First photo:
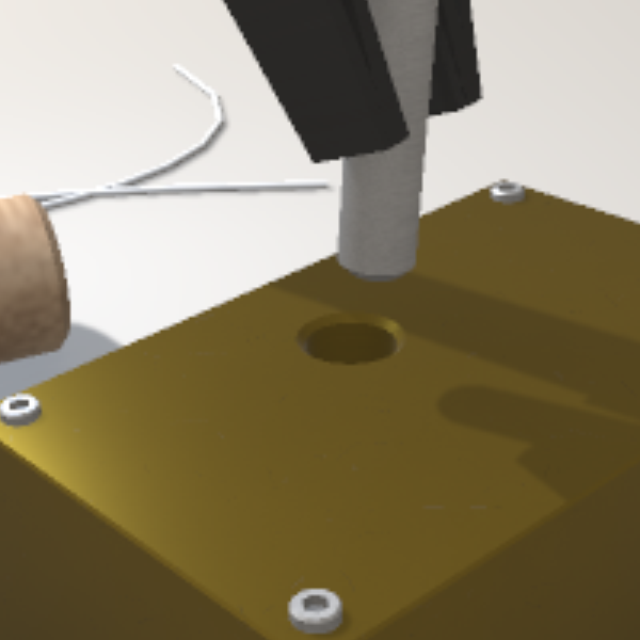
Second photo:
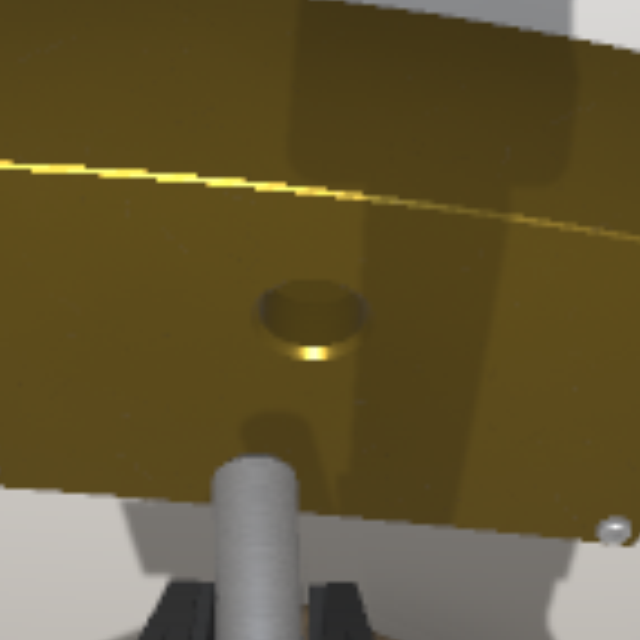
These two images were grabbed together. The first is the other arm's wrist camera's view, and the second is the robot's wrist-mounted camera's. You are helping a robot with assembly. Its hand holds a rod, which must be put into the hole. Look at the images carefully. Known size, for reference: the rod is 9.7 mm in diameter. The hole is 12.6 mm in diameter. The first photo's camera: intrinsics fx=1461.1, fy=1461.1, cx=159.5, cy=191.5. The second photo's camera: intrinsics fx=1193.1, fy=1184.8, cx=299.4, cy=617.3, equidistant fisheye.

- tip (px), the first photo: (375, 269)
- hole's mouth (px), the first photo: (350, 337)
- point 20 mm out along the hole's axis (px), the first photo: (346, 202)
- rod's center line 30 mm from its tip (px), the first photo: (392, 38)
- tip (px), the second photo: (254, 468)
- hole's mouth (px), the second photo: (312, 320)
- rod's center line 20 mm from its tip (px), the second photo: (258, 622)
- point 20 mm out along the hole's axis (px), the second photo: (307, 457)
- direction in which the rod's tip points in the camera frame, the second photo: [-0.04, -0.92, 0.40]
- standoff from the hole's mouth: 15.3 mm
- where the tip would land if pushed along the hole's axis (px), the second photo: (261, 367)
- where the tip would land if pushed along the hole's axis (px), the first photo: (377, 376)

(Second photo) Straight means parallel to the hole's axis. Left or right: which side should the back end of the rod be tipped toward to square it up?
Left

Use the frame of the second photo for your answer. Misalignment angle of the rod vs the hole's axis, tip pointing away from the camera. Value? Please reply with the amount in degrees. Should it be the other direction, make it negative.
-3

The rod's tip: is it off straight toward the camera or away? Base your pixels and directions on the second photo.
Toward, by 3°.

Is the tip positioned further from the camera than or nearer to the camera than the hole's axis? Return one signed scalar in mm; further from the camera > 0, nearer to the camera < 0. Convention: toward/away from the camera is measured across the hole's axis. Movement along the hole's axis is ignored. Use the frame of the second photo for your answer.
9.5

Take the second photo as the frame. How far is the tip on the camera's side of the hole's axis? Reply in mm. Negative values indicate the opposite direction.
-9.5
